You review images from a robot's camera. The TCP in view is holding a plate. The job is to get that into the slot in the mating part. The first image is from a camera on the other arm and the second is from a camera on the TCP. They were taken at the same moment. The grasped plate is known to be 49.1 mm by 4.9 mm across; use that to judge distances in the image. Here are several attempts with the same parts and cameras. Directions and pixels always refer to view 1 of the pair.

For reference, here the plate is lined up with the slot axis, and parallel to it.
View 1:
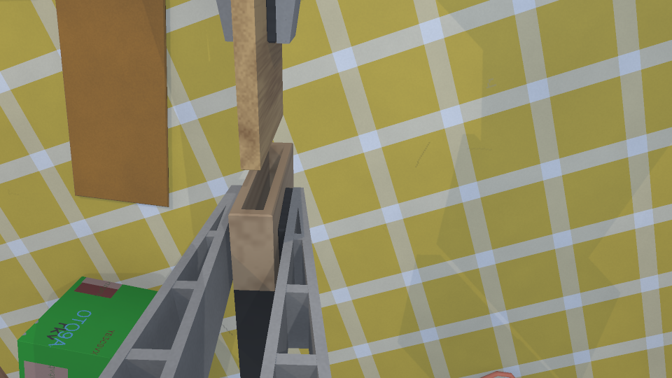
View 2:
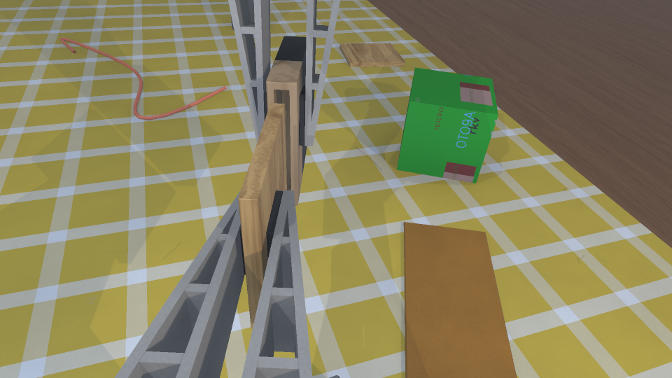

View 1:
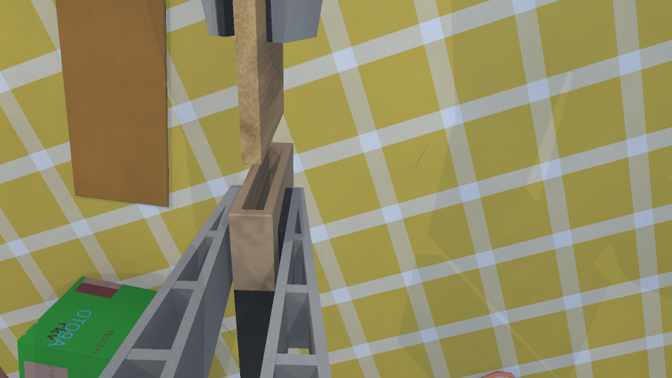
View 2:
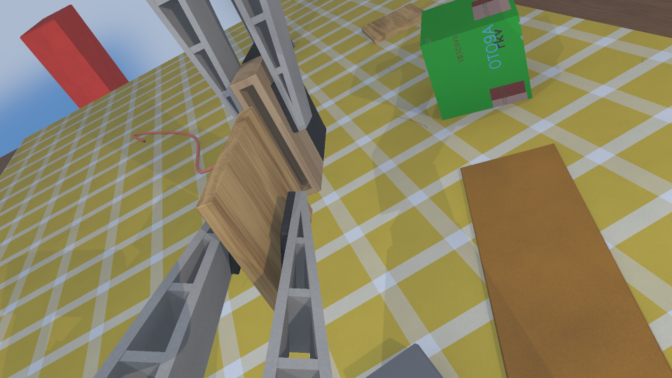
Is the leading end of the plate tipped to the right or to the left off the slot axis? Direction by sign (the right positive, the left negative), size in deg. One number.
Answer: 0.0
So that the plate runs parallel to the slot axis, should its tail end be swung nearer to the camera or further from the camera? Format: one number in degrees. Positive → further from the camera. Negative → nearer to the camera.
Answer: 0.0
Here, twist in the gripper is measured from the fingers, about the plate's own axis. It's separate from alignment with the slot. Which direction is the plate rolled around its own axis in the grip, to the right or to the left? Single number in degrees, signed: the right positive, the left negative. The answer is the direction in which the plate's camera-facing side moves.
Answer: 26.1
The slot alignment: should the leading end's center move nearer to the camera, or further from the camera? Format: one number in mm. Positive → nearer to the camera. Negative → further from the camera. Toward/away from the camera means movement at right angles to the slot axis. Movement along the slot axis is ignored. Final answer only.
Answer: 3
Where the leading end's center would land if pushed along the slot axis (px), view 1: (267, 167)

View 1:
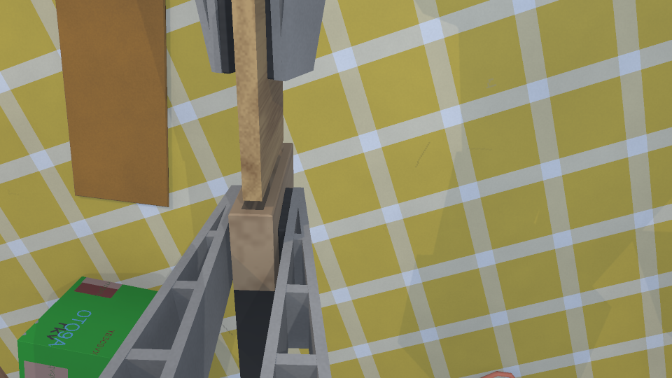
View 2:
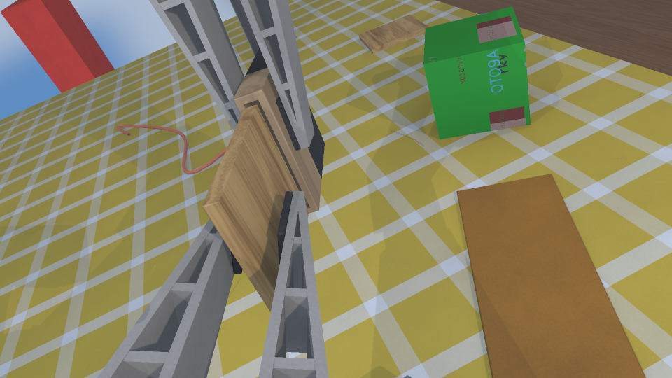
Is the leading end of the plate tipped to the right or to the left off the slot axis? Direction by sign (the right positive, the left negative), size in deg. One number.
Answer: 0.0
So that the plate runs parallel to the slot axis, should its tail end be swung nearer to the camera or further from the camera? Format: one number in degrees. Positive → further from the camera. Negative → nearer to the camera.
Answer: -0.3
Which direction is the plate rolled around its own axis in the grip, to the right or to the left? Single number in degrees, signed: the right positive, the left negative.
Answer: 21.9
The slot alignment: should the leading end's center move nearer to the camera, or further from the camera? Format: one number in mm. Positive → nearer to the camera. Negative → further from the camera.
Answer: 0
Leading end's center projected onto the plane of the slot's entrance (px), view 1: (266, 171)

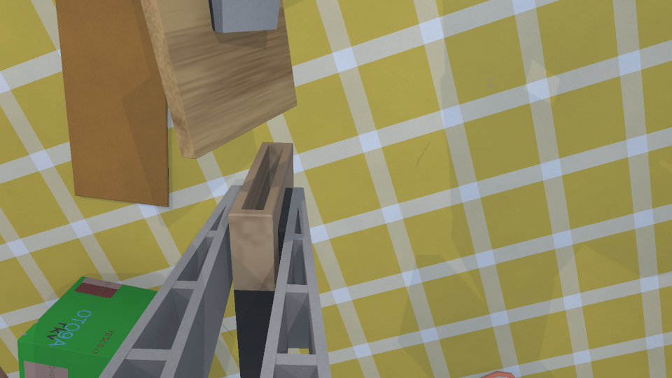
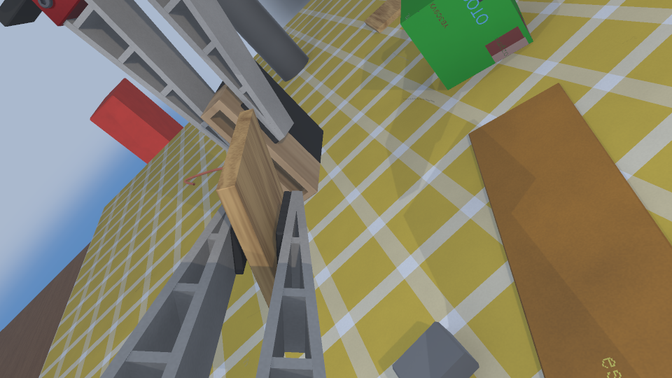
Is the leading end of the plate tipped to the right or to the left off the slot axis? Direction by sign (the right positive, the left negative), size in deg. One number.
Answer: 7.7
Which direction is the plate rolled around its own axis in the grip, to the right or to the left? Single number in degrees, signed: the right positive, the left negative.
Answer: 16.7
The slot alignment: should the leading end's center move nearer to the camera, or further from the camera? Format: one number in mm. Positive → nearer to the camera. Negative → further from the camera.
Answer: 2
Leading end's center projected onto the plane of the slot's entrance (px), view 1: (249, 169)

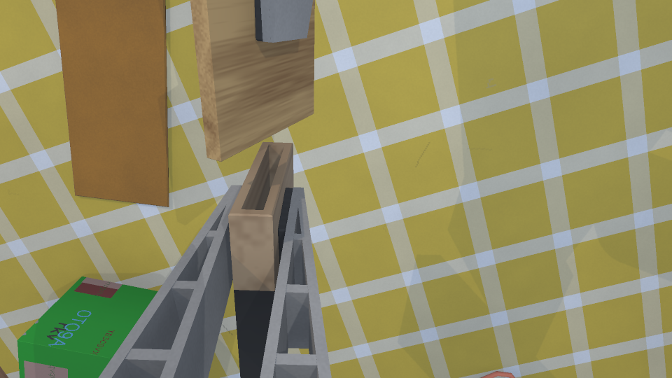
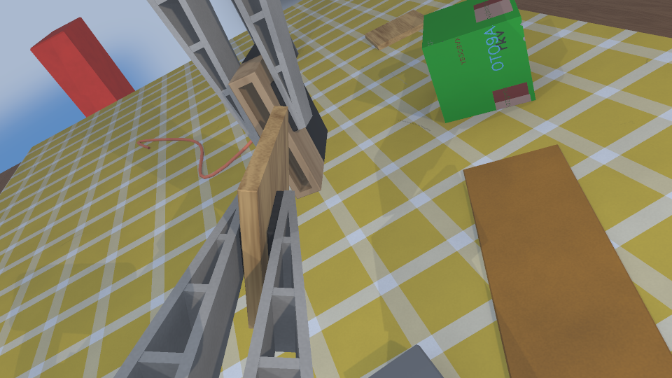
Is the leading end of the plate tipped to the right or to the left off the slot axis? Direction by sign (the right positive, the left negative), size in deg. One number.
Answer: 0.5
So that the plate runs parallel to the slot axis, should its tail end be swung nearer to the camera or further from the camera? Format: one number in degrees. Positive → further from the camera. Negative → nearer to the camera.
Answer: 1.9
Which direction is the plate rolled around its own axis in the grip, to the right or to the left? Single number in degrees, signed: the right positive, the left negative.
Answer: 0.0
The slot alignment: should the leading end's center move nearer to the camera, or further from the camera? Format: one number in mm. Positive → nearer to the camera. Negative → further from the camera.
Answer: 6
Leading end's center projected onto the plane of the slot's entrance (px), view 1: (268, 164)
